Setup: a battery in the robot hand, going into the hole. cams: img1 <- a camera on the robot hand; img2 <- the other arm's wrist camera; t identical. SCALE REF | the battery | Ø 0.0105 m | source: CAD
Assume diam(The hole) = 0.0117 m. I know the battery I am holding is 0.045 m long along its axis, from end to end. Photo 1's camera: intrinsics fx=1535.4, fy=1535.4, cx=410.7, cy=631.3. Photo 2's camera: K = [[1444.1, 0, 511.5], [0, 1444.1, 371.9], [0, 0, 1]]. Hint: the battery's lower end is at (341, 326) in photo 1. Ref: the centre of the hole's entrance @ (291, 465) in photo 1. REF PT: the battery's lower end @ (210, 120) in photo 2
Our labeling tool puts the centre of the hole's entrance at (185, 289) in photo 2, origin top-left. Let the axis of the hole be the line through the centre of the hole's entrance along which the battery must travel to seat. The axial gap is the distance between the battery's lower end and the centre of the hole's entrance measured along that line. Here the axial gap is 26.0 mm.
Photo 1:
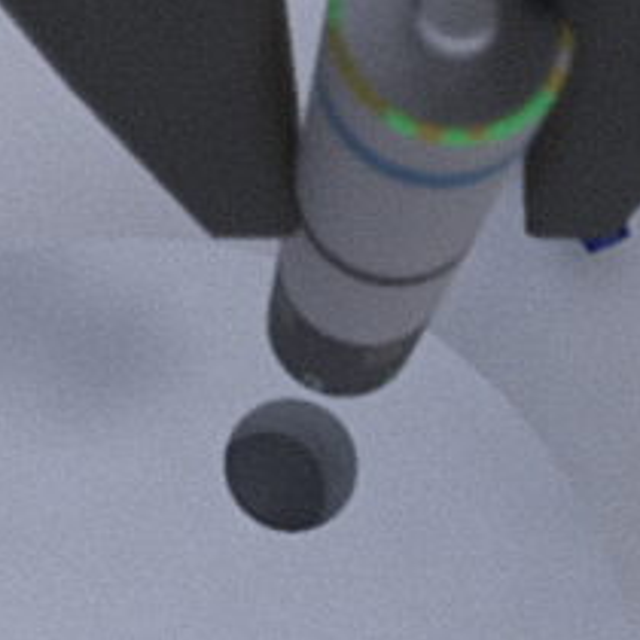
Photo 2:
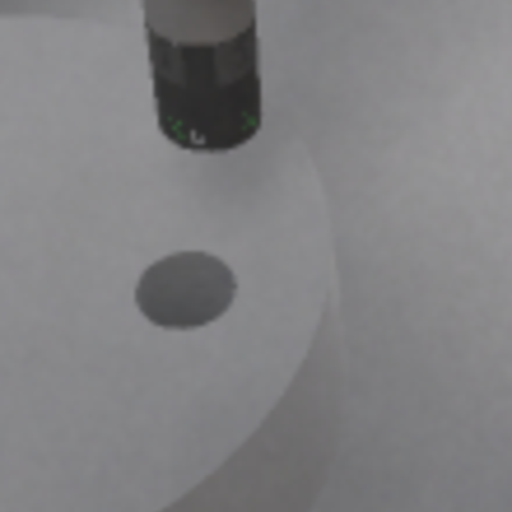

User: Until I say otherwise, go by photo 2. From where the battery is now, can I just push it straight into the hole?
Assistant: Not yet. Swing the battery's tail end 5° to the left and 2° toward the viewer, pivoting on its lower end. Move the battery 7 mm to the left. Then push it straight in.
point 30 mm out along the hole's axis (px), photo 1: (340, 413)
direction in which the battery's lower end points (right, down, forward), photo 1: [-0.15, 0.09, 0.98]
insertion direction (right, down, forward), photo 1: [-0.19, 0.01, 0.98]
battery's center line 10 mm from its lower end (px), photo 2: (202, 42)
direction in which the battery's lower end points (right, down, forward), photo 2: [-0.09, 0.63, 0.77]
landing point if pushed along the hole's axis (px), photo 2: (244, 280)
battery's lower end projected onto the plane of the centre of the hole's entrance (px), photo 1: (298, 387)
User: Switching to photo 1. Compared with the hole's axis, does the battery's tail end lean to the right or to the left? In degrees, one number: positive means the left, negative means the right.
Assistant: 2
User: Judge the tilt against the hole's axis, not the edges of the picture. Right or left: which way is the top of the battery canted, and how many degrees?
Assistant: Left, 2 degrees
